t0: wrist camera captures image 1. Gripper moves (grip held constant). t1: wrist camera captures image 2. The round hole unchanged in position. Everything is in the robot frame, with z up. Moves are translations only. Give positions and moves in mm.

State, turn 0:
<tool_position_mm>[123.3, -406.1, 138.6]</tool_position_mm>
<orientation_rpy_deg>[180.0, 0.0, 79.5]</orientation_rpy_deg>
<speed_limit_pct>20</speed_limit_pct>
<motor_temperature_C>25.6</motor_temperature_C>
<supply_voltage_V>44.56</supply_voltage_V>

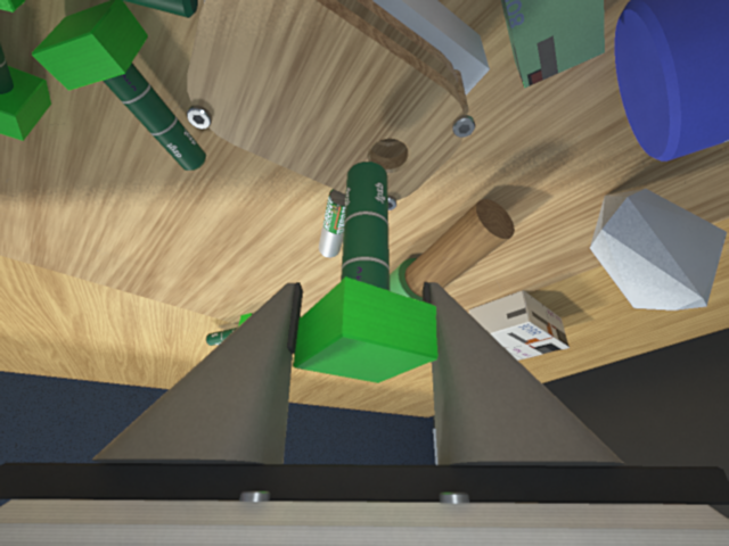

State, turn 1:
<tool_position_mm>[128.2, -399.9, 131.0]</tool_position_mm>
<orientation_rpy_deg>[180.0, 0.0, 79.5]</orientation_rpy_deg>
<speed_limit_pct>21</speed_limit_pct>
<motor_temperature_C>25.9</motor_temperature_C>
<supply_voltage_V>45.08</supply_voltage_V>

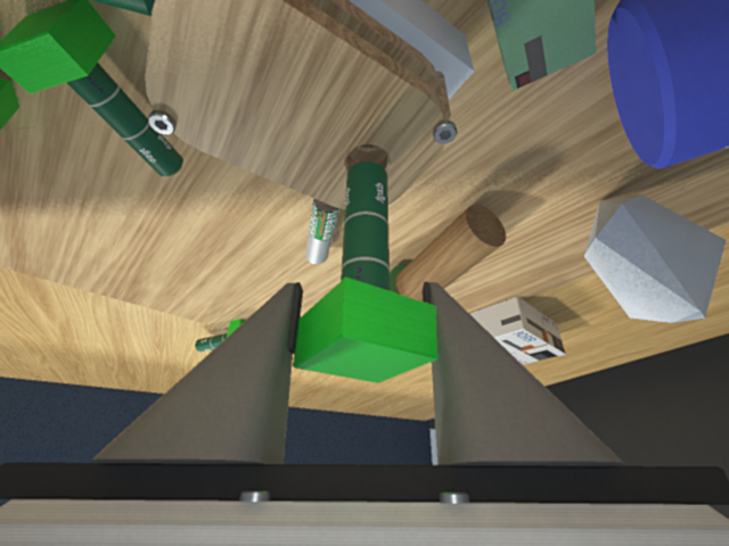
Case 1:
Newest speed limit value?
21%
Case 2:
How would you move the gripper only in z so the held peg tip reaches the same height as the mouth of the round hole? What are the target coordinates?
[128.2, -399.9, 127.8]
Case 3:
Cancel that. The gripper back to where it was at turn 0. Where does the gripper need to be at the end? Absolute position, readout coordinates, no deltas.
[123.3, -406.1, 138.6]
